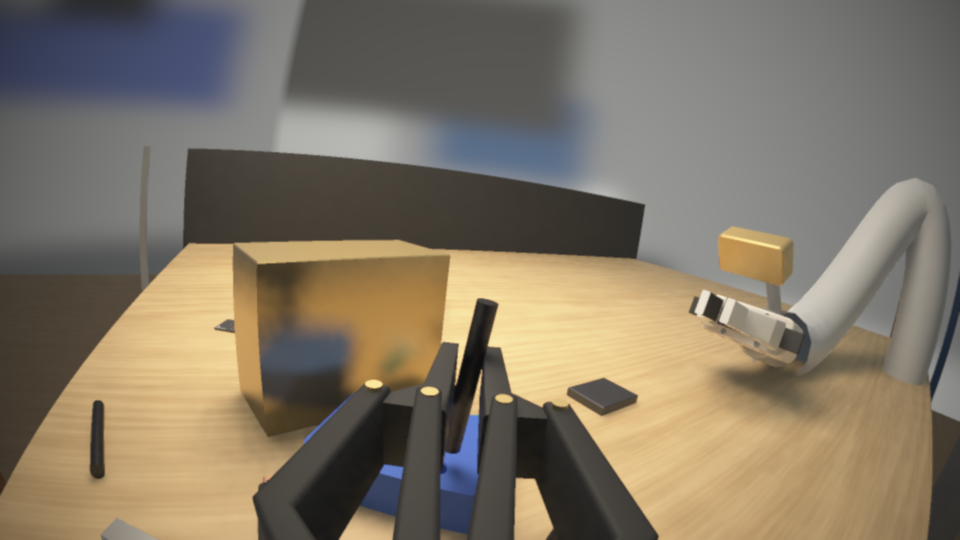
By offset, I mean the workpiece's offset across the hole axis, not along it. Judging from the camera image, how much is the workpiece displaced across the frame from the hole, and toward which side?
4.7 mm toward the right
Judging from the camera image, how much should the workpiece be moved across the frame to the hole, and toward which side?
4.7 mm toward the left
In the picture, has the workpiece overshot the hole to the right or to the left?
It has overshot to the right.
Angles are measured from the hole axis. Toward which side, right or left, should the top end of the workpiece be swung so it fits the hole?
left
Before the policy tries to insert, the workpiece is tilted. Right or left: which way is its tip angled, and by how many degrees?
Left, 6.6 degrees
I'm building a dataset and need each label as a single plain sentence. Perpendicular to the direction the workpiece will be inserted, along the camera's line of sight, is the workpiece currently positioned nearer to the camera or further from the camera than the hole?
It is positioned further from the camera.
